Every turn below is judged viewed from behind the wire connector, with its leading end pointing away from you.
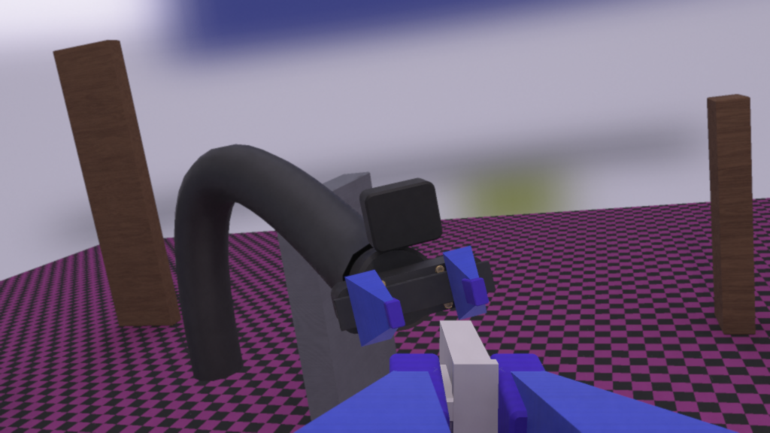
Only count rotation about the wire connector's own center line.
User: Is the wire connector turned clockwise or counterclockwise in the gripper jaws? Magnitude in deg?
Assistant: 0.0°

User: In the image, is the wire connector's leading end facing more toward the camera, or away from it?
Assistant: away
